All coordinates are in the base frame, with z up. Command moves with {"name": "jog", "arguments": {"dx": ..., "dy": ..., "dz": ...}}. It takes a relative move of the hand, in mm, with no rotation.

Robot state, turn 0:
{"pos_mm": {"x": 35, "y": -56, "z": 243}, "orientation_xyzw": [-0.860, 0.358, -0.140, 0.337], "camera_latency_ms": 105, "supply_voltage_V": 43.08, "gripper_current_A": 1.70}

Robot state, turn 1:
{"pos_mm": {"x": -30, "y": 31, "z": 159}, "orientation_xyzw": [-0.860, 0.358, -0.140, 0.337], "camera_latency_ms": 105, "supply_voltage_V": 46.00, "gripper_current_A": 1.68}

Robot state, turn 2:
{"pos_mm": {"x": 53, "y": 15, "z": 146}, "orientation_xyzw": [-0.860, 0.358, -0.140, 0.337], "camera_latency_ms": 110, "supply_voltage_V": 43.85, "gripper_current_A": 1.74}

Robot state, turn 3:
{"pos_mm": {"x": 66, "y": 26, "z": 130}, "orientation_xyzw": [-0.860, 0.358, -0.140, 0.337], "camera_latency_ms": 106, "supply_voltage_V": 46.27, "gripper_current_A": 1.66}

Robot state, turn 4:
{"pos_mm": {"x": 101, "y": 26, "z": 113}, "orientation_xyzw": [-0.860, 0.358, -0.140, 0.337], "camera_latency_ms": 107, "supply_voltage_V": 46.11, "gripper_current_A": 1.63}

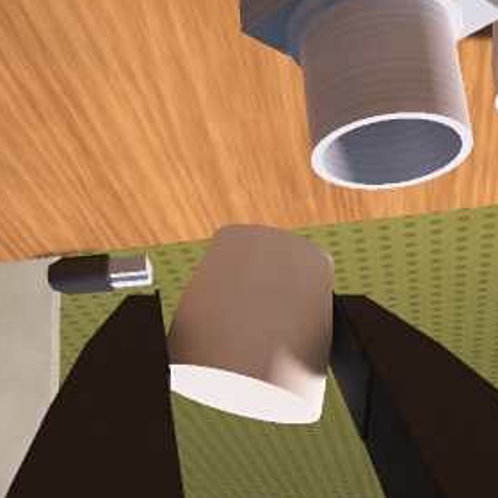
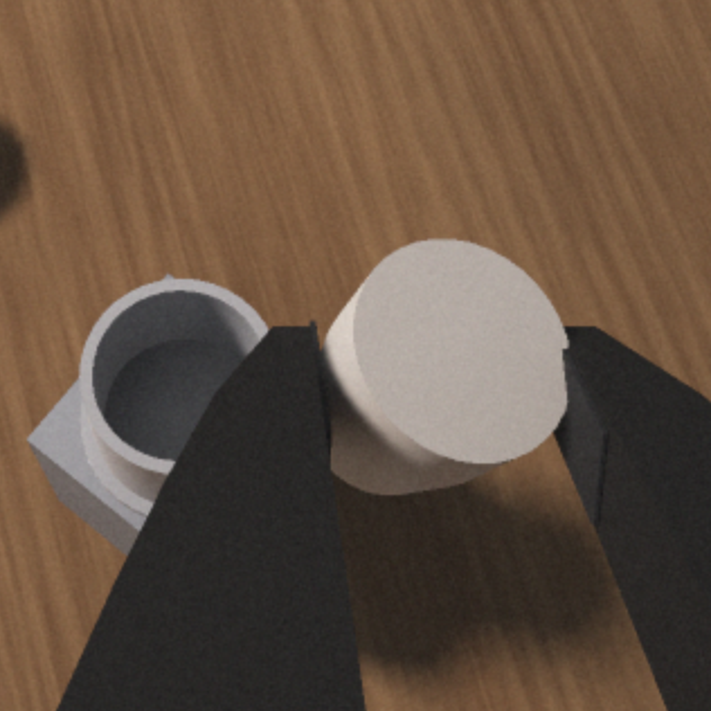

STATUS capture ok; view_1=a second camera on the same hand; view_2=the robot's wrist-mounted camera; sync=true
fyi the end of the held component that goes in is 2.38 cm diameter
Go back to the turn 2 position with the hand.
{"name": "jog", "arguments": {"dx": -48, "dy": -11, "dz": 33}}

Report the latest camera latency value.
107 ms
